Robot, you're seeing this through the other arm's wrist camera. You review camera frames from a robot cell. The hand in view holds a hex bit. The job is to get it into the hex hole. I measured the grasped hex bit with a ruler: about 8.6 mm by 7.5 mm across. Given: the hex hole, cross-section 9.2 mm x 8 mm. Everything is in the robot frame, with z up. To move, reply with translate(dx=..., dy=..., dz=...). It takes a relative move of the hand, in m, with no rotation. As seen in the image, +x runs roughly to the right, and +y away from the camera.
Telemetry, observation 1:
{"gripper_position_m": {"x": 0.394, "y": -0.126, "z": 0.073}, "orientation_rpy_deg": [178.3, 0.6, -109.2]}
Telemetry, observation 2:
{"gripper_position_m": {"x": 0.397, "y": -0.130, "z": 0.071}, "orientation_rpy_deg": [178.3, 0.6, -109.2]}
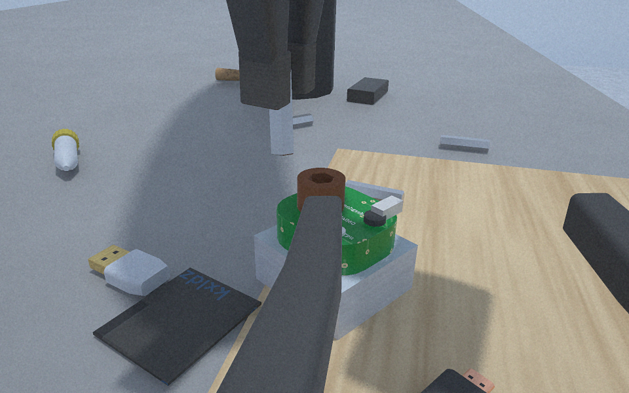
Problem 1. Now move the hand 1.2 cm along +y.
translate(dx=0.000, dy=0.012, dz=0.000)
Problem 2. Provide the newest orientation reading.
[178.3, 0.6, -109.2]
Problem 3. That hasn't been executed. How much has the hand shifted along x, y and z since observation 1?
{"x": 0.003, "y": -0.004, "z": -0.002}
